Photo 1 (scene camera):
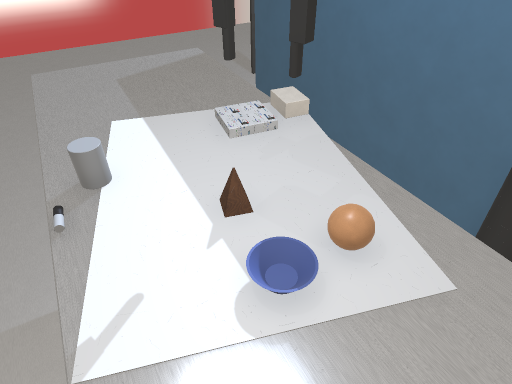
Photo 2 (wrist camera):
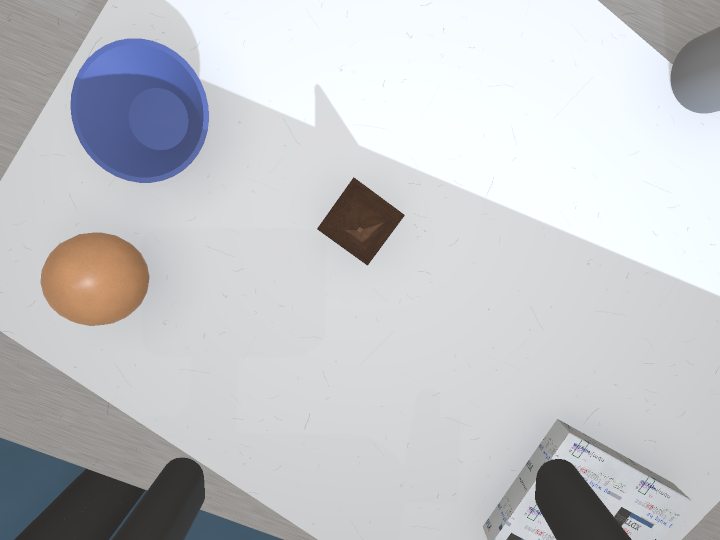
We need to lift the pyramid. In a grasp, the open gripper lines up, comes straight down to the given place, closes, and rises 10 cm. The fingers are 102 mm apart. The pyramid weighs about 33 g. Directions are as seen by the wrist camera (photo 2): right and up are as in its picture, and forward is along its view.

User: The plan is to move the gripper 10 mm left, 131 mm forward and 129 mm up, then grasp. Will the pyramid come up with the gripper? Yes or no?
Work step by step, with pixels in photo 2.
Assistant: Open fingertips: (264, 165) and (433, 165)
Their height above the table: 51 mm
Way in: clear.
Between the pads: nothing. They close 17 mm to the side of it.
Answer: No
